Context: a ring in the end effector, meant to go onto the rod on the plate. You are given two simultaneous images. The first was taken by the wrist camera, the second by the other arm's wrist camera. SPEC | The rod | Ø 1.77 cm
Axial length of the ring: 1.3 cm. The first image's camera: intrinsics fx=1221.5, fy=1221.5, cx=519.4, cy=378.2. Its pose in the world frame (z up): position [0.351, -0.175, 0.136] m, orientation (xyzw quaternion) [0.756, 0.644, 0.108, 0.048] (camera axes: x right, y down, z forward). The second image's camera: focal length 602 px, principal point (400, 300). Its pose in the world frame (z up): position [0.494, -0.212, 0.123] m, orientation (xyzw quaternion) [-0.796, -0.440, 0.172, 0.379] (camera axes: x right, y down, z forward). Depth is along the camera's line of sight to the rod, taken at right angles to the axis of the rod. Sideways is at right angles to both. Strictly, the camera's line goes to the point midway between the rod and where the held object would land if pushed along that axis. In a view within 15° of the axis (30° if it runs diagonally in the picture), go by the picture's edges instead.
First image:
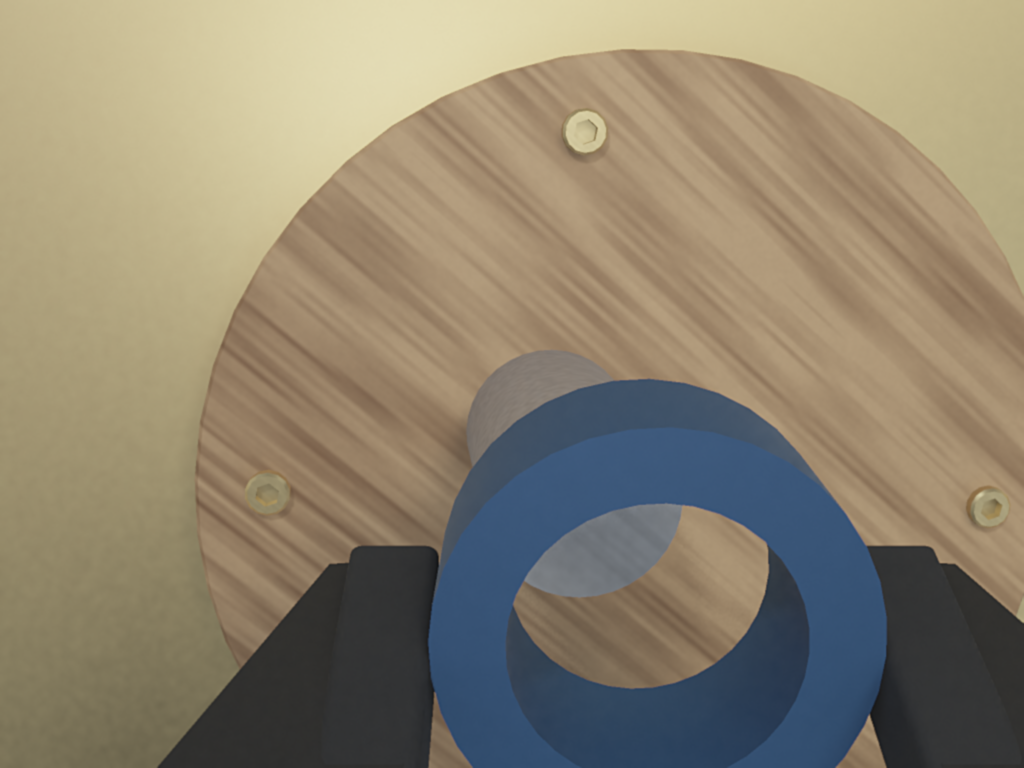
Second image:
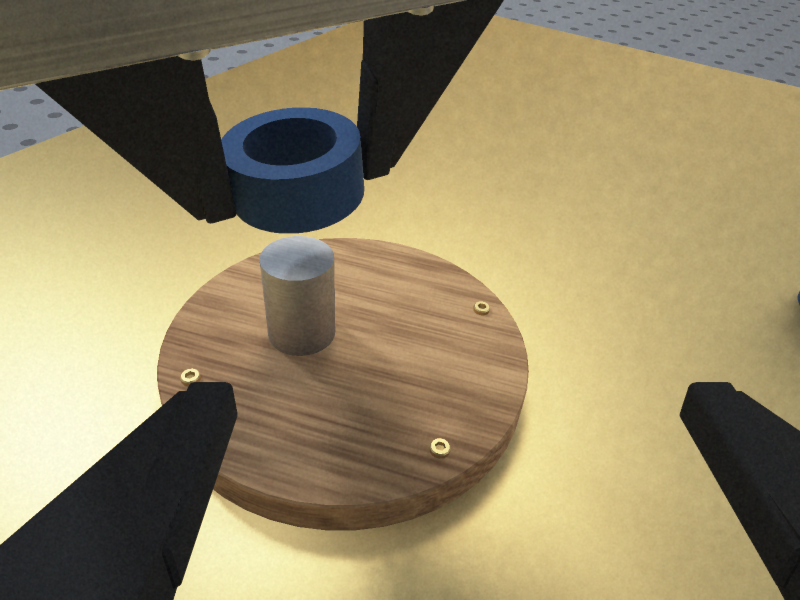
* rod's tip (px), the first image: (583, 502)
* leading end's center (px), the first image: (637, 568)
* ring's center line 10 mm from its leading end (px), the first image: (652, 626)
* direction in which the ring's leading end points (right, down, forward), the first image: [0.00, -0.23, 0.97]
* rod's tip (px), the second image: (297, 257)
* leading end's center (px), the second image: (299, 194)
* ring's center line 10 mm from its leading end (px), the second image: (292, 154)
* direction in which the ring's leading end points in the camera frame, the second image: [0.02, 0.72, 0.70]
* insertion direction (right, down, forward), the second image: [-0.06, 0.75, 0.65]
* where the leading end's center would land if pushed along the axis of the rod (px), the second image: (302, 255)
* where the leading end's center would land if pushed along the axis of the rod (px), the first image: (600, 498)
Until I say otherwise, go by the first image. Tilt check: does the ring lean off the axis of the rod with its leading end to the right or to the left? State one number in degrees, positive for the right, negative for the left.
+6
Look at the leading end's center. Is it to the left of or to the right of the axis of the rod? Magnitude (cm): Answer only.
right, 0.14 cm
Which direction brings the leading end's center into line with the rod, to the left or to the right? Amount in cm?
left, 0.14 cm
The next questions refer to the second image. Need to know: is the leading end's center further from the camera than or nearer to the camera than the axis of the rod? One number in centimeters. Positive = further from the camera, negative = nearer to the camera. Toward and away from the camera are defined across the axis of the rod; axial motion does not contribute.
+0.07
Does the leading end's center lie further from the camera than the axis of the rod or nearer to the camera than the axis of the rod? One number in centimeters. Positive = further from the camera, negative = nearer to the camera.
+0.07
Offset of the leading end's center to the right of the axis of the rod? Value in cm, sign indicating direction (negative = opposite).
+0.13
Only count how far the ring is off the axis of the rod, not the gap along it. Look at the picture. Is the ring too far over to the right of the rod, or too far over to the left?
right
